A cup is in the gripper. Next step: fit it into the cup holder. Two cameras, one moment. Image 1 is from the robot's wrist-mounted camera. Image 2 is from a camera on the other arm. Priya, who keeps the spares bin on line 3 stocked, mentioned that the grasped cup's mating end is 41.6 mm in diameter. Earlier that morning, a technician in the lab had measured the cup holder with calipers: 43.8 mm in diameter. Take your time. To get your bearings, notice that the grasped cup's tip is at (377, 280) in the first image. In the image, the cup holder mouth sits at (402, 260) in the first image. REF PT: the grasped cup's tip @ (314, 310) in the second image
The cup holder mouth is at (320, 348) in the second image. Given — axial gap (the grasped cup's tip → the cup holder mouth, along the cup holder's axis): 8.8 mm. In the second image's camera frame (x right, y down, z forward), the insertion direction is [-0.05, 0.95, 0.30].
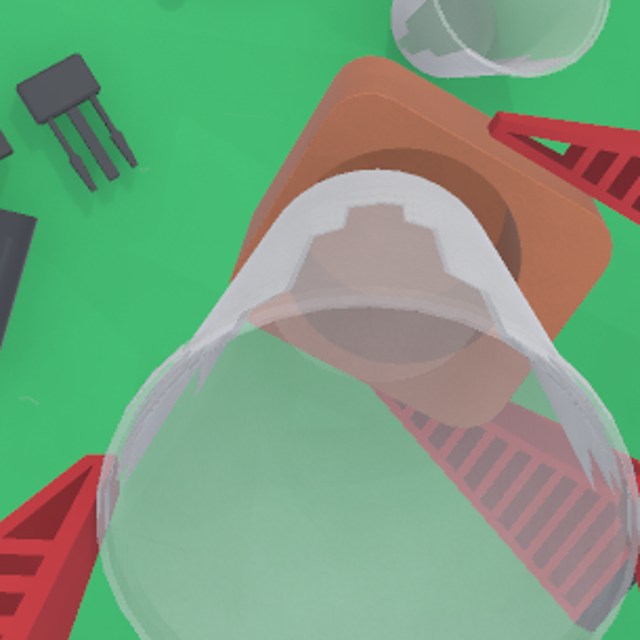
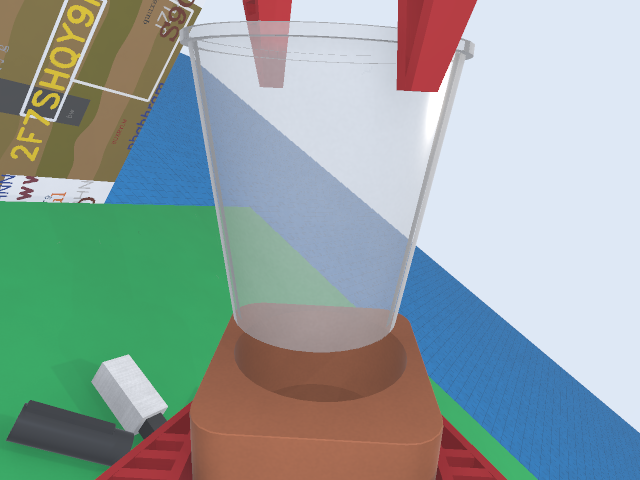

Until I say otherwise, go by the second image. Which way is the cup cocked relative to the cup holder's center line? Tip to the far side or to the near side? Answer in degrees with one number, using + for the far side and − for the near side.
0

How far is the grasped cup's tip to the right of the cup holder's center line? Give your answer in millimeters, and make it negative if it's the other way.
-2

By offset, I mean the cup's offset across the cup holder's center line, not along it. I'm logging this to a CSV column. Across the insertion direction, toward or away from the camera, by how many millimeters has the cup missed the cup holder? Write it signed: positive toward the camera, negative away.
-4

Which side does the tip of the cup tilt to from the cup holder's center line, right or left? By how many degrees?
0°
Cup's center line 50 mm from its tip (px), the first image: (370, 460)
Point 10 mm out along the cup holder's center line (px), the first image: (402, 285)
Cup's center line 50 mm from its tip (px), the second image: (324, 109)
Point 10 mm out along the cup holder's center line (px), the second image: (322, 312)
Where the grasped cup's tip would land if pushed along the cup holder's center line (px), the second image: (313, 340)
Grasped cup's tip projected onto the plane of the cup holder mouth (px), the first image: (377, 258)

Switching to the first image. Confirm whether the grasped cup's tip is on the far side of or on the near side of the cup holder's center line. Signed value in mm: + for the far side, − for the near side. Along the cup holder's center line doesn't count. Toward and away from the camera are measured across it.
0

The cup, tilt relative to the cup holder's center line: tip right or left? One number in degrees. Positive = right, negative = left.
0
